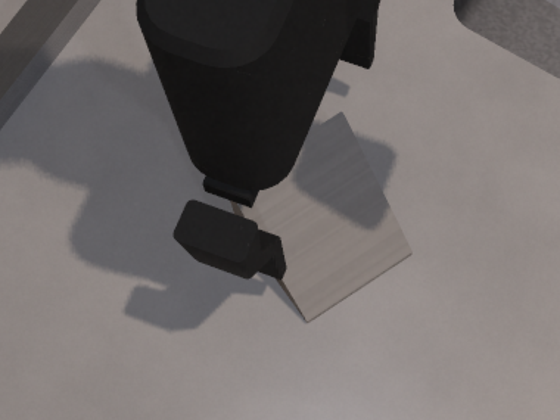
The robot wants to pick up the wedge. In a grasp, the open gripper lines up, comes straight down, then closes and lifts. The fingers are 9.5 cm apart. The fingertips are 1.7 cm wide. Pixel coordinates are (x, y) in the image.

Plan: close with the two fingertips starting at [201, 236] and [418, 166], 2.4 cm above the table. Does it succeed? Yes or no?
Yes
